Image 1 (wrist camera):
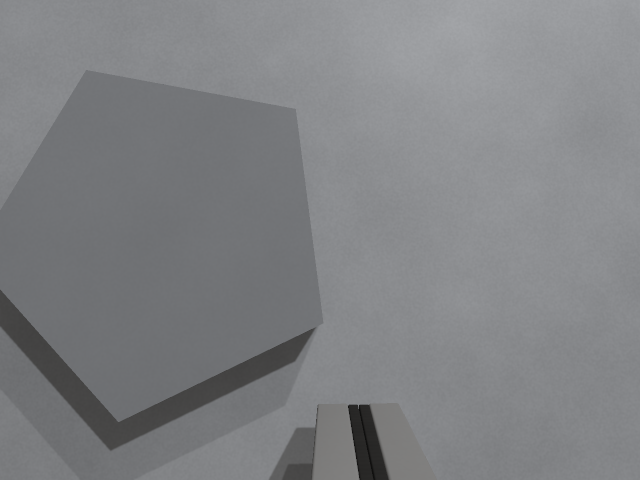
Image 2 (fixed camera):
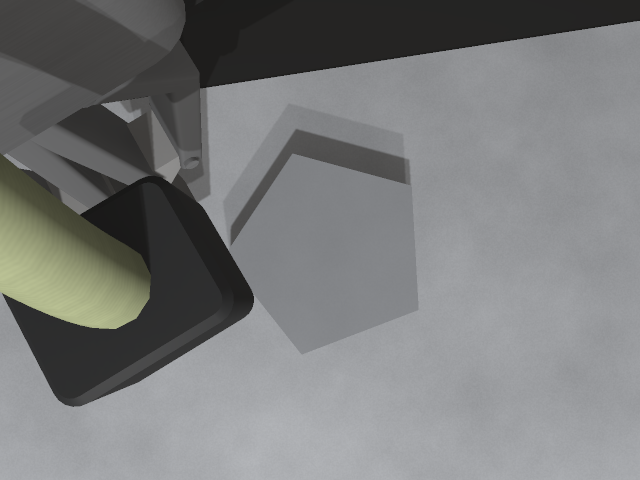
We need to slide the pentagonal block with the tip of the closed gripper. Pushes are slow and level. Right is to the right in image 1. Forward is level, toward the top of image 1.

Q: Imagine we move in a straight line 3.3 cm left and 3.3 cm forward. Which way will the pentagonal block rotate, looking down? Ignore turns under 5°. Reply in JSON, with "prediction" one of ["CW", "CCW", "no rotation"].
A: {"prediction": "no rotation"}

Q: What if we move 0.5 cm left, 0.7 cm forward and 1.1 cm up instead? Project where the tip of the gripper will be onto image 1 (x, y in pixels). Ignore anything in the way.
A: [337, 429]
